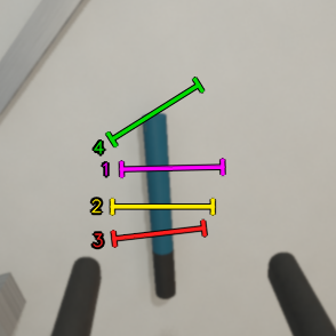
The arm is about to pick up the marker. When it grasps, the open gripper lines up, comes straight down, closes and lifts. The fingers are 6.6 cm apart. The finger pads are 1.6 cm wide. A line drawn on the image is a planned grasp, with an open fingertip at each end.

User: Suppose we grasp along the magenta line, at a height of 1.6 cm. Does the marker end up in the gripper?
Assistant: No.
